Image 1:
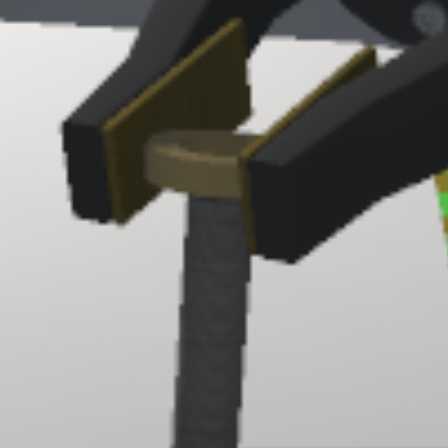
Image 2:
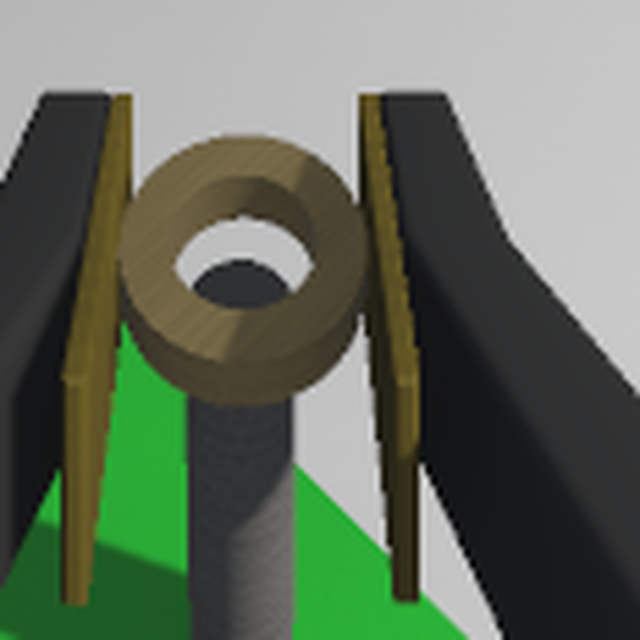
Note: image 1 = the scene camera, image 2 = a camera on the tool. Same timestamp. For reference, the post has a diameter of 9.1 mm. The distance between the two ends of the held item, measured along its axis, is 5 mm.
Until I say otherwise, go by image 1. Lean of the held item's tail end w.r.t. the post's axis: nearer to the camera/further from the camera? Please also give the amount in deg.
0°

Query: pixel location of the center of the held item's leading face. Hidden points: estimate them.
[217, 181]

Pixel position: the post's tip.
[221, 195]

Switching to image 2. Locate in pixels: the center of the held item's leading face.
[243, 284]

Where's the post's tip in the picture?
[240, 312]

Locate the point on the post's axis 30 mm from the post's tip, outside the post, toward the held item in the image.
[238, 7]

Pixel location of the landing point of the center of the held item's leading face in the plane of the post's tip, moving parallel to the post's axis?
[243, 303]

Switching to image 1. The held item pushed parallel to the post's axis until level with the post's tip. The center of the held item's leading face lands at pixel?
[216, 196]

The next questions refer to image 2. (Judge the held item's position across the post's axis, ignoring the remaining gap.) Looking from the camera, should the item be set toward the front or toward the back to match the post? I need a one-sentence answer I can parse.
It should be set toward the front.
